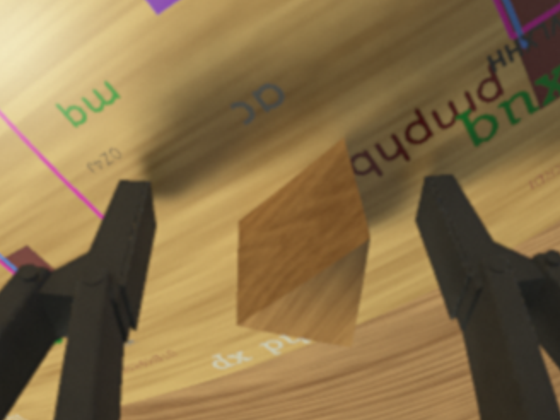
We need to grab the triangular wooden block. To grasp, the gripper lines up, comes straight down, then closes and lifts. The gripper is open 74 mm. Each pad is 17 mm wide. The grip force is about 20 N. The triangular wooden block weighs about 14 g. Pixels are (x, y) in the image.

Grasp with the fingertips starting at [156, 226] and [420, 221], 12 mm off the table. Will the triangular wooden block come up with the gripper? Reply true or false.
true
